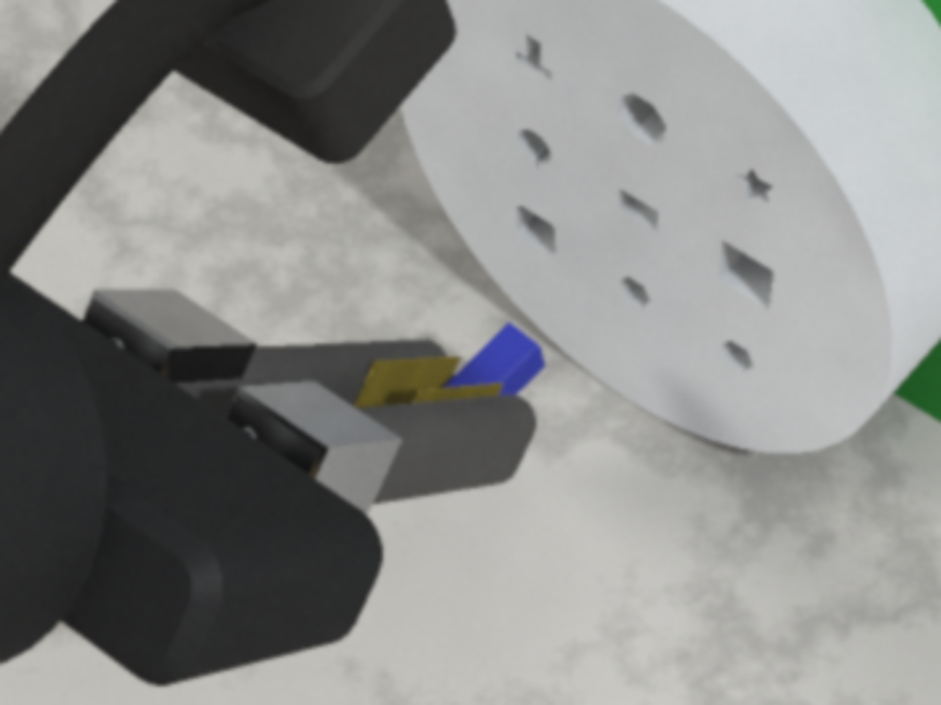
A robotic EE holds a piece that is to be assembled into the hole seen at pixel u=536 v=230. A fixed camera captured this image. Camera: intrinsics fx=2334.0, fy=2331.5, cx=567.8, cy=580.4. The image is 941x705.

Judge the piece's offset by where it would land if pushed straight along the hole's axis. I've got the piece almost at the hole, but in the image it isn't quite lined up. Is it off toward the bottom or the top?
bottom
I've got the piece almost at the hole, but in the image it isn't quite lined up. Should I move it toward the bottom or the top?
top
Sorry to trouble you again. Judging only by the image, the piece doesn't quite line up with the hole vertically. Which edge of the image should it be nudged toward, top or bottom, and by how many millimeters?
Top, 17.5 mm
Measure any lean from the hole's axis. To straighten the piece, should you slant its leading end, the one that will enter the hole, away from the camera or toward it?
away
